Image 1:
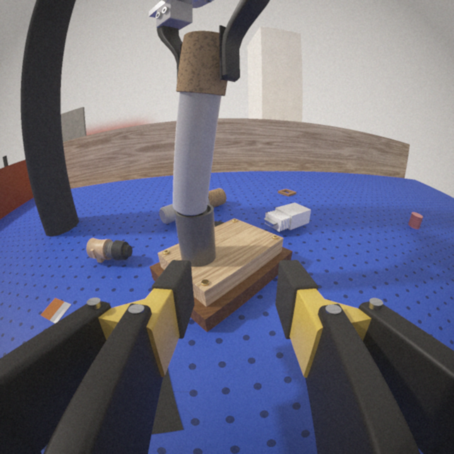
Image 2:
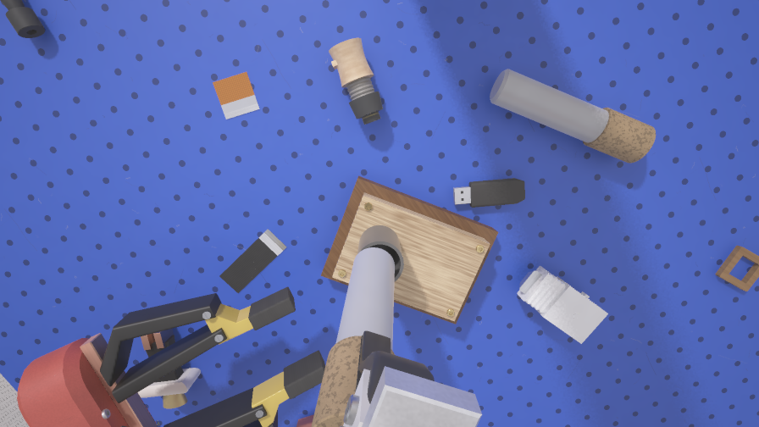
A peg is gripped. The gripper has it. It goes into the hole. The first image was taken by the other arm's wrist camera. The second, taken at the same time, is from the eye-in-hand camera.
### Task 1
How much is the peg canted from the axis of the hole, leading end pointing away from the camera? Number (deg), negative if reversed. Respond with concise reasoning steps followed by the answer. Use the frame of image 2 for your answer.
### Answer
Leading end at (374, 263)
50 mm back along its center line: (367, 321)
If it were straight, that would be at (374, 301)
The difference has a component of 21.0 px farther from the camera
At about 2.08 px/mm, that's 21.0 / 2.08 = 10.1 mm
Its back end leans asin(10.1 / 50) = 12° that way, so its leading end points closer to the camera
So: -12
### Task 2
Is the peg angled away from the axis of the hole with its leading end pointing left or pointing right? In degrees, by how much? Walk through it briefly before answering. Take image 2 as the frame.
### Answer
Leading end at (374, 263)
50 mm back along its center line: (367, 321)
If it were straight, that would be at (374, 301)
The difference has a component of 7.2 px left
At about 2.24 px/mm, that's 7.2 / 2.24 = 3.2 mm
Its back end leans asin(3.2 / 50) = 4° that way, so its leading end points right
So: right, 4 degrees
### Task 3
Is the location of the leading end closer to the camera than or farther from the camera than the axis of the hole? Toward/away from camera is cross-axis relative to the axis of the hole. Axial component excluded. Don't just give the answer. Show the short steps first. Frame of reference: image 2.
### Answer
Image 2: leading end at (374, 263), hole at (380, 264)
Image 1: leading end at (189, 208), hole at (193, 209)
Let g be the gap along the axis, d the offset away from image 2's camera, and s the offset to the right in image 2
s ≈ -3.3 mm
In image 2 it looks -0.4 mm out along the axis: 0.33 g + 0.94 d + 0.02 s = -0.4
In image 1 it looks 1.2 mm out along the axis: 0.93 g - 0.21 d + 0.31 s = 1.2
Solving: g = 2.1 mm, d = -1.1 mm
So: closer
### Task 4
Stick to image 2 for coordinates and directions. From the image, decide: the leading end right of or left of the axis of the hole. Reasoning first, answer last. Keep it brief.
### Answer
Leading end at (374, 263), hole at (380, 264)
Gap along the axis ≈ 2.2 mm
Pushed straight in, it lands at (374, 262)
Its miss has a component of 5.7 px left
Scale that way ≈ 1.73 px/mm
Offset = 5.7 / 1.73 = 3.3 mm
So: left
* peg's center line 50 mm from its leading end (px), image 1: (195, 134)
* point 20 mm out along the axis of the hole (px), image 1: (191, 181)
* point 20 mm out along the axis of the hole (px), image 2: (380, 277)
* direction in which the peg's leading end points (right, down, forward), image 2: [0.05, -0.40, 0.92]
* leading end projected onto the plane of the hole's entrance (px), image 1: (190, 211)
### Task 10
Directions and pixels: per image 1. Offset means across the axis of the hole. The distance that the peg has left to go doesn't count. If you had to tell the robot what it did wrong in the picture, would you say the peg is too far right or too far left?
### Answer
I'd say it's too far left.
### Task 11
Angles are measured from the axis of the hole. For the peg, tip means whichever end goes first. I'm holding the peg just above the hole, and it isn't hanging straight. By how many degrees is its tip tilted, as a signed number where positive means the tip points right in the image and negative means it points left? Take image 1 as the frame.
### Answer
-8°
